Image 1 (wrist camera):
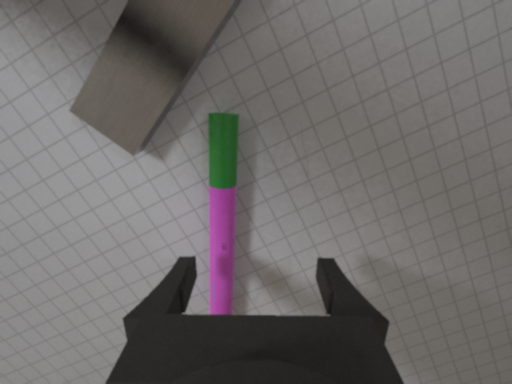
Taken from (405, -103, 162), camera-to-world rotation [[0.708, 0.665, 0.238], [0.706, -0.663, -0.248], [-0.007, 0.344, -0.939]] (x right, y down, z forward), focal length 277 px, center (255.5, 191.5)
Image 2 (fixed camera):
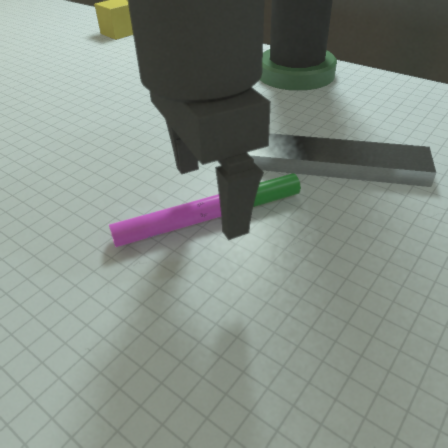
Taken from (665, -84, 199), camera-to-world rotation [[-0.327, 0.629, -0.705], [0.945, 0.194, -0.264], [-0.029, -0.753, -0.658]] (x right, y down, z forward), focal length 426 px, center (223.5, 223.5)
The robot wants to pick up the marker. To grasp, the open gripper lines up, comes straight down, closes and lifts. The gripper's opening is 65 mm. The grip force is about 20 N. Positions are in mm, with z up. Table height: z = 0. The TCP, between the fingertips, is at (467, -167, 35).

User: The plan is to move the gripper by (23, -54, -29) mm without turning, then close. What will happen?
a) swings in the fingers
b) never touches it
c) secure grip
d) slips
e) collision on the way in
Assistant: c

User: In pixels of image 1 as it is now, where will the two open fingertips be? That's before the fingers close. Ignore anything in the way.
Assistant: (180, 306) and (271, 307)

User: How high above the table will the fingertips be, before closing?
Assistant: 6 mm

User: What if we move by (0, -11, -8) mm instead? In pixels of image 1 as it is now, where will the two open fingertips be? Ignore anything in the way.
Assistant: (186, 269) and (298, 270)

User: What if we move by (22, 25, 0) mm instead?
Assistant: (257, 262) and (378, 263)
